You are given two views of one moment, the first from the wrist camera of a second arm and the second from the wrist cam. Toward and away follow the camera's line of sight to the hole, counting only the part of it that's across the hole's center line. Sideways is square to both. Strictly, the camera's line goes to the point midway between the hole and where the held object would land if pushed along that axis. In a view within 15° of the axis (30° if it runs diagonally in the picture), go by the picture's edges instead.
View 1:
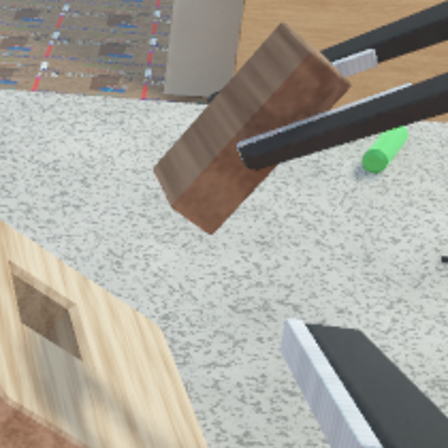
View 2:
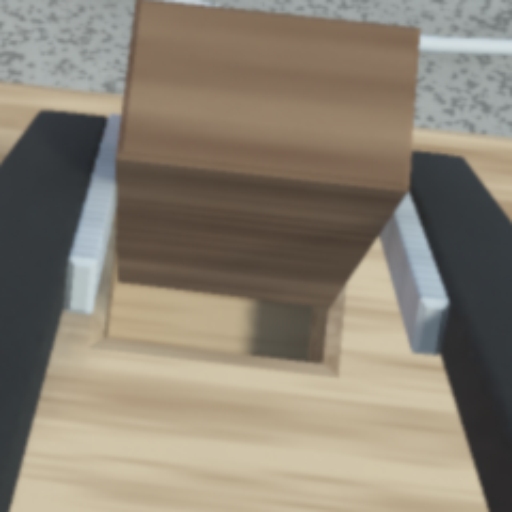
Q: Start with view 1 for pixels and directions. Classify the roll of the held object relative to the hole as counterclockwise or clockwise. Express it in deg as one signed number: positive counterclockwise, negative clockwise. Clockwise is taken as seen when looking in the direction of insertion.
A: 0

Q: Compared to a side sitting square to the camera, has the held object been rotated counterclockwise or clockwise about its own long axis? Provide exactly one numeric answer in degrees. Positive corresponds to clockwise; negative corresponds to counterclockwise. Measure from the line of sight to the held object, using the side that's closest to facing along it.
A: -26
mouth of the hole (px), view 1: (50, 313)
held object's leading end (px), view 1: (180, 202)
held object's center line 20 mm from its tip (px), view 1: (235, 141)
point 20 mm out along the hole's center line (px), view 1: (99, 258)
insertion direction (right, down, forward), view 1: [-0.60, 0.69, 0.40]
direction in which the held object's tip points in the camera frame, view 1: [-0.60, 0.69, 0.40]
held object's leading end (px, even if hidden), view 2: (229, 234)
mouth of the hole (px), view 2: (221, 273)
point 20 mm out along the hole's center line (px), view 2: (231, 239)
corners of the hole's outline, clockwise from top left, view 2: (121, 187), (338, 212), (325, 362), (102, 335)
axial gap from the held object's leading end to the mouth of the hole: 44.7 mm
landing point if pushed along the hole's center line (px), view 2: (207, 312)
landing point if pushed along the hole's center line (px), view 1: (67, 326)

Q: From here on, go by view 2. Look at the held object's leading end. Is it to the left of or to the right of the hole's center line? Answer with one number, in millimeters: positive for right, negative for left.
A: -2.0

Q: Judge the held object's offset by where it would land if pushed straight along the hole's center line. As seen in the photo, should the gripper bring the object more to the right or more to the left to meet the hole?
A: It should bring it more to the right.
